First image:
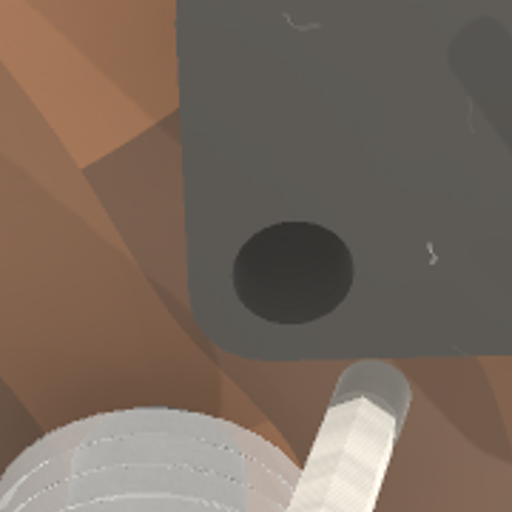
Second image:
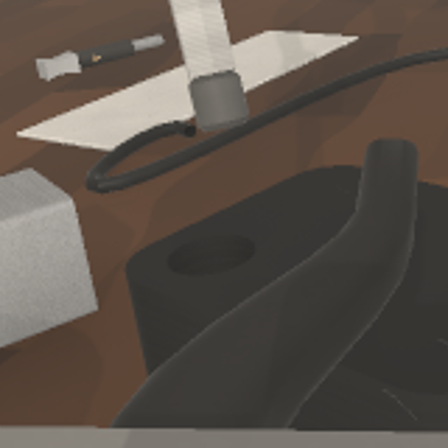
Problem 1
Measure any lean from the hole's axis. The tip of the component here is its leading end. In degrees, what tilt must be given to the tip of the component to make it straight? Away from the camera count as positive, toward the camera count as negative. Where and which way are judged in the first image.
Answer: -9°

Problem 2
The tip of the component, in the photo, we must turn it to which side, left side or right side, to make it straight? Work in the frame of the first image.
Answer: left

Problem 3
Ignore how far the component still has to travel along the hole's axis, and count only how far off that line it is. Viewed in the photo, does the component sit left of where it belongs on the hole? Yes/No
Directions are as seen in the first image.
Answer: No

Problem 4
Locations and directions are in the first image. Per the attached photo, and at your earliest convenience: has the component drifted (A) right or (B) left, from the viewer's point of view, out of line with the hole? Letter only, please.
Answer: A
